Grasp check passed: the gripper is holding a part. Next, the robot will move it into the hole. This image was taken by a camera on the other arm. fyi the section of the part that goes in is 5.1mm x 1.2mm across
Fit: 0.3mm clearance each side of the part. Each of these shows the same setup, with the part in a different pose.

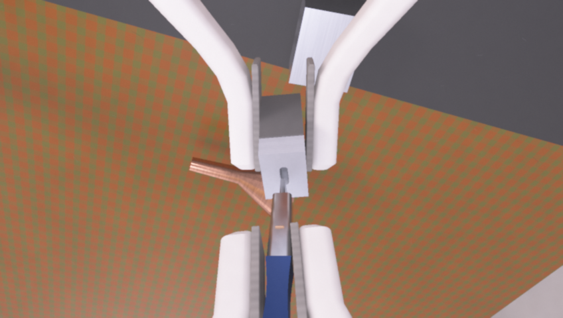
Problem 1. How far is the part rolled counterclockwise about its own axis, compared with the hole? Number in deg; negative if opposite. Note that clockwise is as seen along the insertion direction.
0

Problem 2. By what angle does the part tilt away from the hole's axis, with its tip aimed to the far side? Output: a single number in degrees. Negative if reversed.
-7

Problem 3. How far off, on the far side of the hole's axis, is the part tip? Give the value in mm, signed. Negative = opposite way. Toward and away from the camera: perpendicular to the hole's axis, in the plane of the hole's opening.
0.0

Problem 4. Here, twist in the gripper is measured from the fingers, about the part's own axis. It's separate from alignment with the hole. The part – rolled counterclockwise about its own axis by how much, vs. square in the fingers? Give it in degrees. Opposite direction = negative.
0

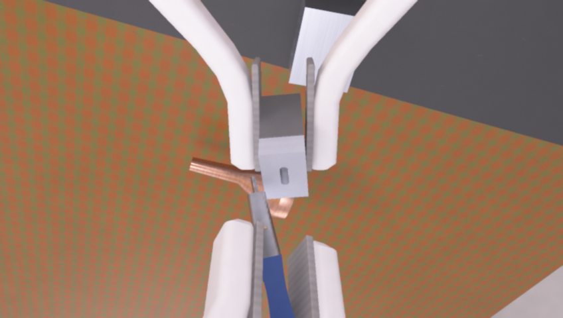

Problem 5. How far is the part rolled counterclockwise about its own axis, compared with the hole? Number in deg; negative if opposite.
-1

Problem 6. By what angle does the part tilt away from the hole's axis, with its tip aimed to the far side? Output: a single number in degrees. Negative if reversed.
-13

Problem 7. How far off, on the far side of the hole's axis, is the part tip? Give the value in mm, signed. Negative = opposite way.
1.0

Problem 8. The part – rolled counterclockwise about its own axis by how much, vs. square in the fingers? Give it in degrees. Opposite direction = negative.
28

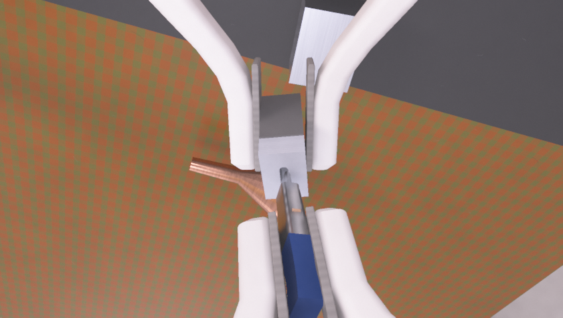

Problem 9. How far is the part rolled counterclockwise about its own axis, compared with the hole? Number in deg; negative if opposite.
-19

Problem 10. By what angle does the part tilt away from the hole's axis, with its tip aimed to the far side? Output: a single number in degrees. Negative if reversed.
3

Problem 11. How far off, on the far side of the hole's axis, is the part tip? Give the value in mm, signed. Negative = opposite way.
0.2

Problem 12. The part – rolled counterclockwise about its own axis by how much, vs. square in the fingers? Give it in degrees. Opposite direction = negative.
-19

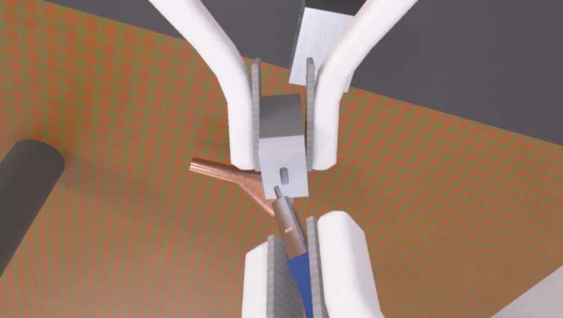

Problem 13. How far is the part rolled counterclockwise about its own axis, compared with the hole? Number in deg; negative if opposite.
17

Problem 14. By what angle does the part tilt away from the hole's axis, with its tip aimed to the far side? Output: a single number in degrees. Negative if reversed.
0

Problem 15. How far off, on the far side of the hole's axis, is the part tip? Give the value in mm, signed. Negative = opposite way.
1.0

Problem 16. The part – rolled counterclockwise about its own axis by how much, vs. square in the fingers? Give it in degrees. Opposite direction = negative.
-14

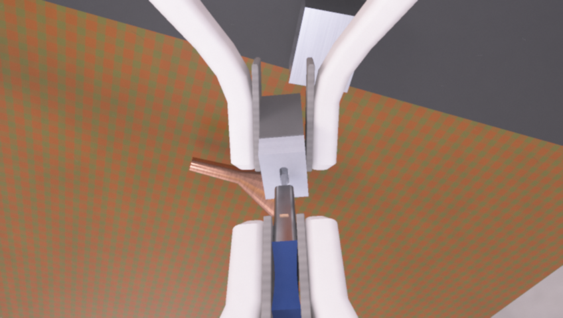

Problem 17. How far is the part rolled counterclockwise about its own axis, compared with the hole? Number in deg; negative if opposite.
0

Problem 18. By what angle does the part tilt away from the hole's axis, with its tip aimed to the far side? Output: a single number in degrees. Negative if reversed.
0

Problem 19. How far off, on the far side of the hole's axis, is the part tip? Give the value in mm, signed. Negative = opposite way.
0.0

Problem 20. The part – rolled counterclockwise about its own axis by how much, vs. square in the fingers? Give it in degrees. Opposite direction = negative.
0
